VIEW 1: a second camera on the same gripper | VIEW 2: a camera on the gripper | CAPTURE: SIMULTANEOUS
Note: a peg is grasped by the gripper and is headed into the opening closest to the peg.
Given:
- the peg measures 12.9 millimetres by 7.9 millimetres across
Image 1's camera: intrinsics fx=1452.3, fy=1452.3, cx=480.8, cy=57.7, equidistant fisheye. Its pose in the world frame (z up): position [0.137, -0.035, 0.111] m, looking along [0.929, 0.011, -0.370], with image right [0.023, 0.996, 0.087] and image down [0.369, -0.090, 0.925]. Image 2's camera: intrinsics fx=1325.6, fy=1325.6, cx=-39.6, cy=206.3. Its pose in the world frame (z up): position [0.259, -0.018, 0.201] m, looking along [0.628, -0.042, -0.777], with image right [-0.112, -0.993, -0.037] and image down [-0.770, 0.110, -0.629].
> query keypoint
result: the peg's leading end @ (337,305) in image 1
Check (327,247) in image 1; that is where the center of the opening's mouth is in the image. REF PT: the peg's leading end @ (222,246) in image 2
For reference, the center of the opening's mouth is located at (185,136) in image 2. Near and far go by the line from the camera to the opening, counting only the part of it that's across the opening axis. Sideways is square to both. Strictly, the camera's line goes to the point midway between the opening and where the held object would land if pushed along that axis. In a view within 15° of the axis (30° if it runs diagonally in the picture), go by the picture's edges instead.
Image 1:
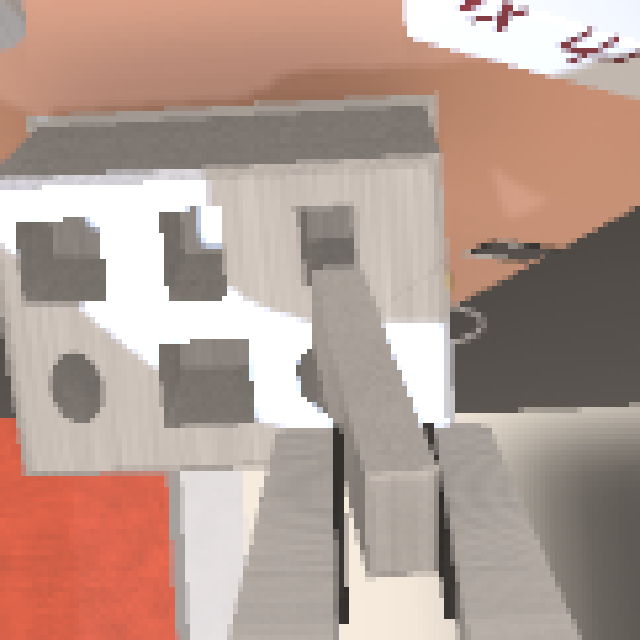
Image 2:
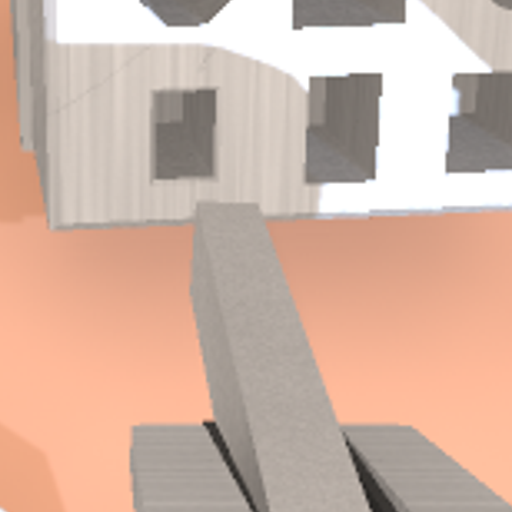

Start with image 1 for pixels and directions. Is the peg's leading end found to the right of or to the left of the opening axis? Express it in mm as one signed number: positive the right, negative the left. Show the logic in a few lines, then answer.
Tip at (337,305), opening at (327,247)
Gap along the axis ≈ 41.2 mm
Pushed straight in, it lands at (336,235)
Its miss has a component of 8.9 px to the right
Scale that way ≈ 5.41 px/mm
Offset = 8.9 / 5.41 = 1.6 mm
Answer: 1.6

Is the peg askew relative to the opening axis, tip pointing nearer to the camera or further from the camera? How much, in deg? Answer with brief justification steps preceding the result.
Tip at (337,305)
50 mm back along its center line: (373,429)
If it were straight, that would be at (337,430)
The difference has a component of 1.3 px nearer to the camera
At about 7.31 px/mm, that's 1.3 / 7.31 = 0.2 mm
Its back end leans asin(0.2 / 50) = 0° that way
Answer: 0°

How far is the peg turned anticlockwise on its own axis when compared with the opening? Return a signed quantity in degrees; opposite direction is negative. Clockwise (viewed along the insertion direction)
-3

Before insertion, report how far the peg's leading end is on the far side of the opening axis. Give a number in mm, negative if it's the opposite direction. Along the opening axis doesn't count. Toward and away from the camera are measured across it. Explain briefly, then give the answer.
Image 1: tip at (337,305), opening at (327,247)
Image 2: tip at (222,246), opening at (185,136)
Let g be the gap along the axis, d the offset away from image 1's camera, and s the offset to the right in image 1
s ≈ 1.7 mm
In image 1 it looks 9.1 mm out along the axis: 0.28 g + 0.96 d - 0.01 s = 9.1
In image 2 it looks 15.0 mm out along the axis: 0.34 g - 0.79 d - 0.5 s = 15.0
Solving: g = 40.9 mm, d = -2.4 mm
Answer: -2.4

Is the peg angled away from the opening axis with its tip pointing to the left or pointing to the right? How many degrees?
left, 5°

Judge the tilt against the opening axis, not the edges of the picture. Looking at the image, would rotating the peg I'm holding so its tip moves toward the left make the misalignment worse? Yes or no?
Yes
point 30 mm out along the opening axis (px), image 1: (326,297)
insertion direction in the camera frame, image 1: [-0.10, -0.15, 0.98]
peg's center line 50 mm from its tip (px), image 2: (275,441)
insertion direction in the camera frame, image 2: [-0.01, -0.35, 0.94]
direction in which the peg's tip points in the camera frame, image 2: [0.08, -0.35, 0.93]
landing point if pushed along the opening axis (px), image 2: (173,149)

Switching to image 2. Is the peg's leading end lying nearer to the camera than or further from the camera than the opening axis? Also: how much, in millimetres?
further, 1.1 mm
